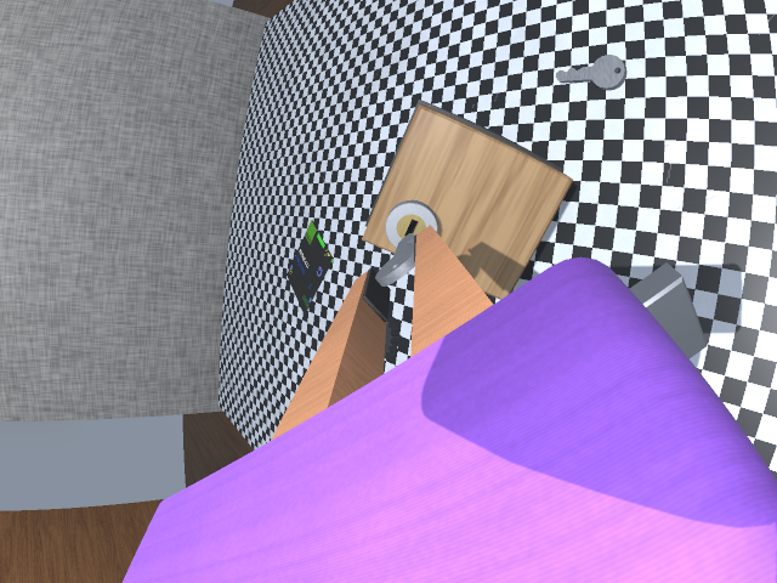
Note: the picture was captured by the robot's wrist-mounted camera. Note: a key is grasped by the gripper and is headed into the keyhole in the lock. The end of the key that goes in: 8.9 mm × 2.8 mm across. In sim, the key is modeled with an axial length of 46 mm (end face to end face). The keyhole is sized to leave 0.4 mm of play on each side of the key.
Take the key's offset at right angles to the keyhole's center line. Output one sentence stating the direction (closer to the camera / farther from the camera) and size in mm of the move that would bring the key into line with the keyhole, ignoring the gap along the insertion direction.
Move it 2 mm farther from the camera.
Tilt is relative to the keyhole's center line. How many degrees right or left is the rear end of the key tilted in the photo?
3° left.
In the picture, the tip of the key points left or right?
right
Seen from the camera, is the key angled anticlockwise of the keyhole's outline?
No
